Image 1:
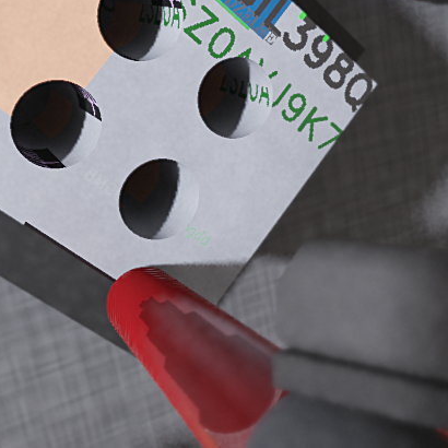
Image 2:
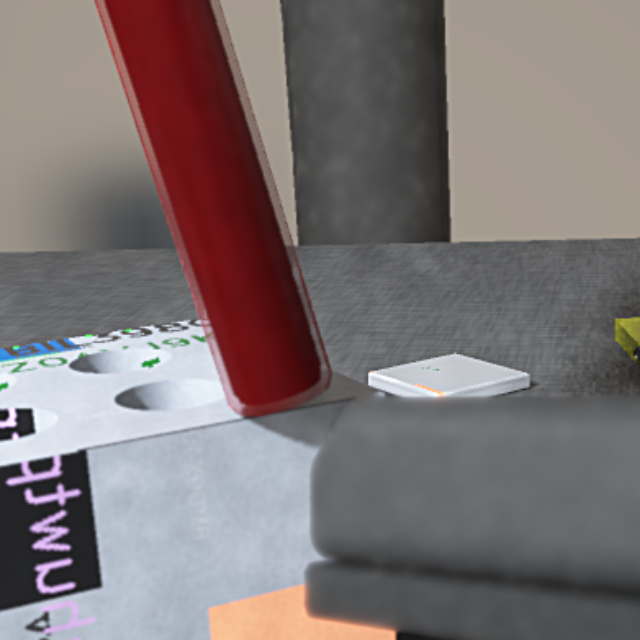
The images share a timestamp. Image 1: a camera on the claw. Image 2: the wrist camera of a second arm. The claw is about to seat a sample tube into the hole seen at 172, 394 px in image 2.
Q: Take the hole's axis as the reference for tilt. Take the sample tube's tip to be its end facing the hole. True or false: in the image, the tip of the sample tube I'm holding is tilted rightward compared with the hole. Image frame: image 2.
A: True
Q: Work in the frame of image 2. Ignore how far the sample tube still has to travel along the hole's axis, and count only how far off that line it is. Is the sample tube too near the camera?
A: Yes
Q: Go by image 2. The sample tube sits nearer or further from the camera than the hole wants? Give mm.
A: Nearer, 9.9 mm.
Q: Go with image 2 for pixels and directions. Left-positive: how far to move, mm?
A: 10.9 mm
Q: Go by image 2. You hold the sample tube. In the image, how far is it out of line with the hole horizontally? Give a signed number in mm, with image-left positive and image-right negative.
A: -10.9 mm
